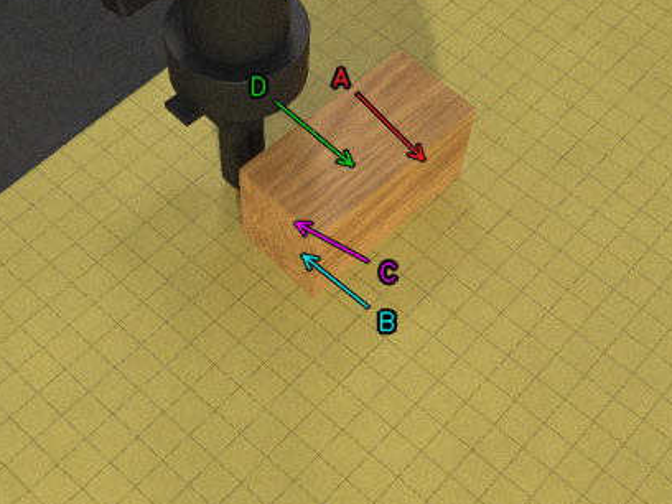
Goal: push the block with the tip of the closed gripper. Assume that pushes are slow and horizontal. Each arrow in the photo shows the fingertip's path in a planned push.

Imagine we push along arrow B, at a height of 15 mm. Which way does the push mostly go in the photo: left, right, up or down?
left

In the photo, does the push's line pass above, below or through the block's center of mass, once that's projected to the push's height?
Below it

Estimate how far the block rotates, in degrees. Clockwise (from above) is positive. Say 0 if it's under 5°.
18
